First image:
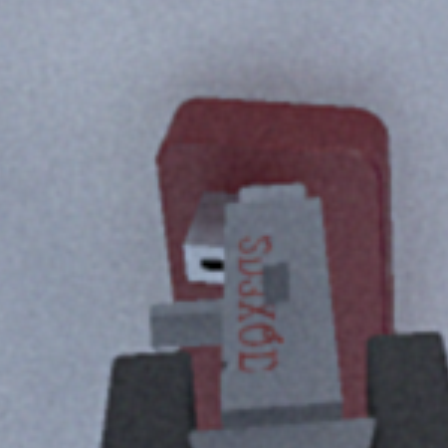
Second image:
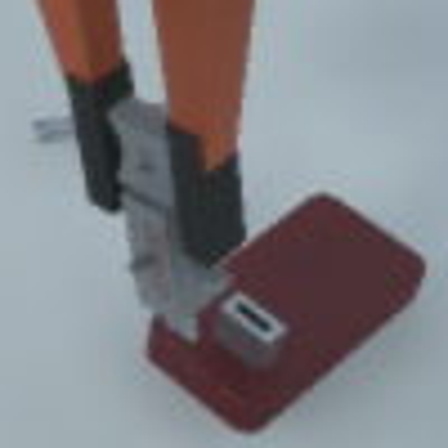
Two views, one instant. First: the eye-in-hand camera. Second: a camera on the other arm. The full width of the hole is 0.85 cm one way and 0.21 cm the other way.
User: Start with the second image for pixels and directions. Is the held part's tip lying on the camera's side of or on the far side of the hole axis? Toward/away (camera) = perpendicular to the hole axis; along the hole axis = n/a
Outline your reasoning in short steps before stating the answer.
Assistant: The second image: tip at (181, 330), hole at (253, 317)
The first image: tip at (272, 191), hole at (233, 266)
Let g be the gap along the axis, d the offset away from the second image's camera, and s the offset to the right in the second image
s ≈ -12.3 mm
In the second image it looks -5.9 mm out along the axis: 0.64 g + 0.76 d + 0.03 s = -5.9
In the first image it looks 1.7 mm across the axis (right is positive): 0.74 d - 0.68 s = 1.7
Solving: g = 2.1 mm, d = -9.0 mm
Answer: Camera's side
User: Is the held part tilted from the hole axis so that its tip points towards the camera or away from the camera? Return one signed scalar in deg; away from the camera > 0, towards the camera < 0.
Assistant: -2
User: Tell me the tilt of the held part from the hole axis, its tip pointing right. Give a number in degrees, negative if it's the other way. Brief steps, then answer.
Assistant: Tip at (181, 330)
50 mm back along its center line: (152, 120)
If it were straight, that would be at (225, 139)
The difference has a component of 76.6 px left
At about 6.22 px/mm, that's 76.6 / 6.22 = 12.3 mm
Its tail end leans asin(12.3 / 50) = 14° that way, so its tip points right
Answer: +14
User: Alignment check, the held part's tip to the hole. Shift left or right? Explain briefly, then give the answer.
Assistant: Tip at (181, 330), hole at (253, 317)
Gap along the axis ≈ 1.9 mm
Pushed straight in, it lands at (180, 336)
Its miss has a component of 65.8 px left
Scale that way ≈ 5.37 px/mm
Offset = 65.8 / 5.37 = 12.3 mm
Answer: Right
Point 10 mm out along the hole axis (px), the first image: (212, 333)
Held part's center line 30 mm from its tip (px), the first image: (281, 401)
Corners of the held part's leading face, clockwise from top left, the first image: (238, 187), (305, 183), (305, 194), (239, 198)
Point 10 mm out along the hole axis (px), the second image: (263, 283)
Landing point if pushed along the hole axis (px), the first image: (275, 179)
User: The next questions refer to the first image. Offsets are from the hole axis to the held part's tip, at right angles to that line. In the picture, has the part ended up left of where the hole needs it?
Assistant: No
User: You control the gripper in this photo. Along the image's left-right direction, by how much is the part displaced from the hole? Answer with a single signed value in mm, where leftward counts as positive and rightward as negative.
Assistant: -1.9 mm
